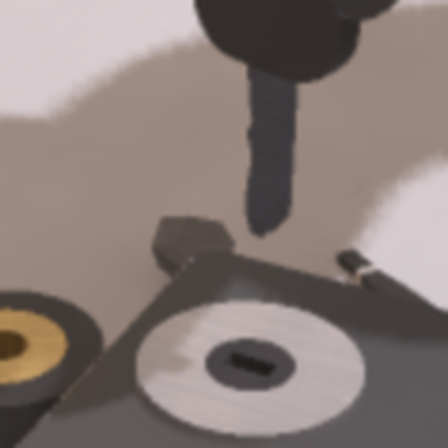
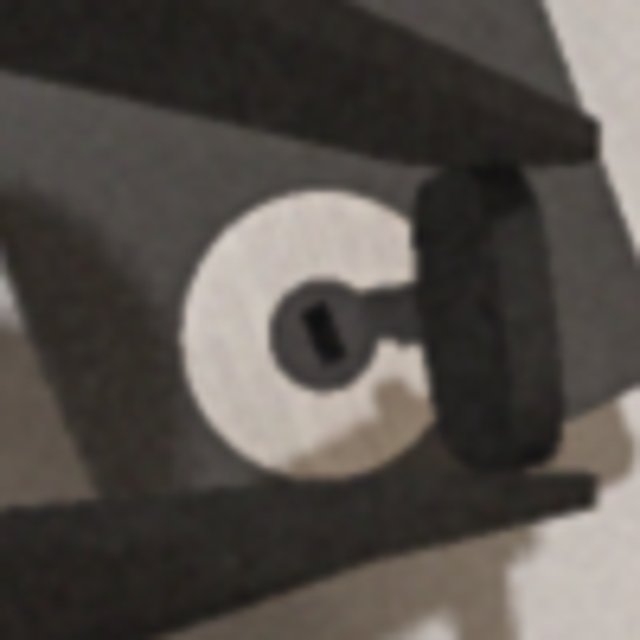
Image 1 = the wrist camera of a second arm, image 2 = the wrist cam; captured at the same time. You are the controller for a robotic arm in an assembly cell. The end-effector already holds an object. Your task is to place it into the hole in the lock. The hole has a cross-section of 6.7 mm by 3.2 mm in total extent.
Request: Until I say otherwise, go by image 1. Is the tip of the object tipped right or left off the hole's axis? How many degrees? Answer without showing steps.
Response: 0 degrees
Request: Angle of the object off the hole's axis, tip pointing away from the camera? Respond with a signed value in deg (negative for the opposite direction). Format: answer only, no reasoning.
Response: 0
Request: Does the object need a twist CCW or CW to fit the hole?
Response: It needs a 16° twist CCW.
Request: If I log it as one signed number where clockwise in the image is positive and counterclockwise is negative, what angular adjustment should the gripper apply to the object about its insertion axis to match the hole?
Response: -16°
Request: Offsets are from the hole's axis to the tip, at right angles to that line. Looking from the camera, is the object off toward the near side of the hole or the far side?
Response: Near side
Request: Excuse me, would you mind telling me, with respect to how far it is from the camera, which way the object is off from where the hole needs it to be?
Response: Too near the camera
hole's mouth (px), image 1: (250, 364)
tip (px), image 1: (263, 231)
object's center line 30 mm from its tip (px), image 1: (274, 11)
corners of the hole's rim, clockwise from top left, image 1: (232, 352), (277, 365), (268, 377), (222, 364)
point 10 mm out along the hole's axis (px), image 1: (253, 302)
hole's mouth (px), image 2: (323, 335)
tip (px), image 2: (374, 319)
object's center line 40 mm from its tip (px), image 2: (506, 318)
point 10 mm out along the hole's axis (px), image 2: (344, 335)
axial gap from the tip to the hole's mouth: 22 mm
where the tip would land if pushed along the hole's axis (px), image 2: (327, 320)
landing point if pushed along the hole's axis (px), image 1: (256, 370)
